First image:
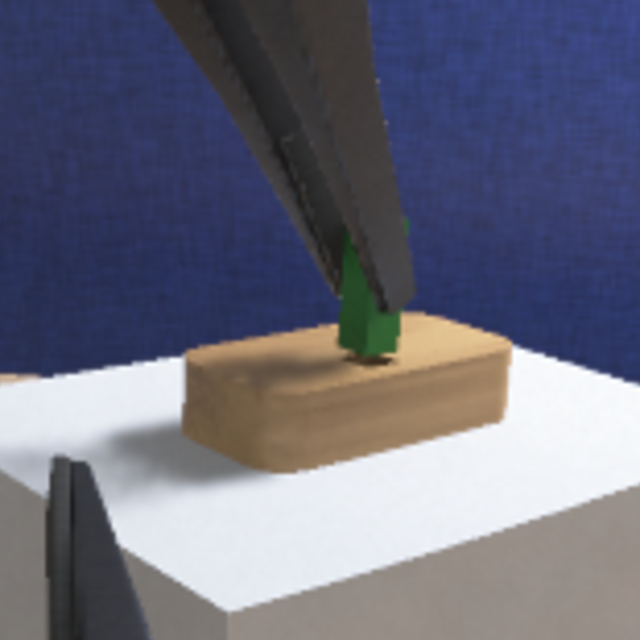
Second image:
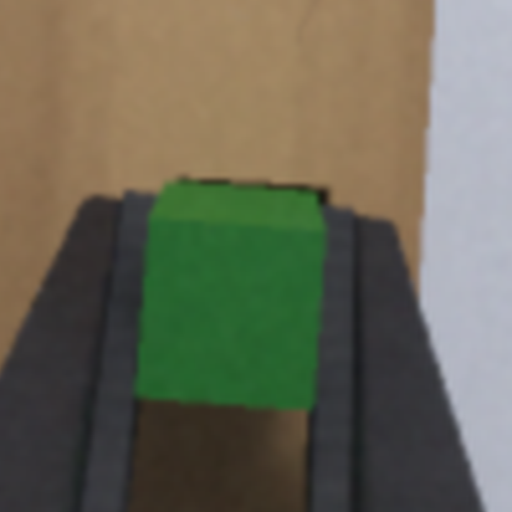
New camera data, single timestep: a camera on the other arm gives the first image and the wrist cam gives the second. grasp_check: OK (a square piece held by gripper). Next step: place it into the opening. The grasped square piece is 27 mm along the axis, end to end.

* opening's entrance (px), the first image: (369, 359)
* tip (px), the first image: (367, 349)
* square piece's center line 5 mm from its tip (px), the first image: (369, 324)
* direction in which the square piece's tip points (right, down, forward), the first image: [-0.03, 0.99, 0.14]
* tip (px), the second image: (234, 262)
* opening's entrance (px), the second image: (249, 260)
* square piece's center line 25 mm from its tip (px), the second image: (231, 310)
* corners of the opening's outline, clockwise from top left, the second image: (176, 177), (331, 186), (322, 343), (167, 333)
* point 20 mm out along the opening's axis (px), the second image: (252, 311)
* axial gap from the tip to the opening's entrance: 1.9 mm
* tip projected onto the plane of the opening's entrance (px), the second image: (234, 258)
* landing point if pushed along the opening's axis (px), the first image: (366, 358)
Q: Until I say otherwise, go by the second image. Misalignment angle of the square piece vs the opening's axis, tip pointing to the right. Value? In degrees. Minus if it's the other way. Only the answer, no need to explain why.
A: 1
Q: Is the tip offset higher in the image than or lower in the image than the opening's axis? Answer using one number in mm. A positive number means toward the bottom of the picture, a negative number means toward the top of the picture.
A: -0.1
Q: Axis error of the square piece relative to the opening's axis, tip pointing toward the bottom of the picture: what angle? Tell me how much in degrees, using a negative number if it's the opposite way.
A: 2
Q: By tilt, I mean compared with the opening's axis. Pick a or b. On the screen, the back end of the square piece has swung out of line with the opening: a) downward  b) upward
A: b
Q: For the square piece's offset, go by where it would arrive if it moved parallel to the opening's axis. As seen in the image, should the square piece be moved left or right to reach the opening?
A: Right
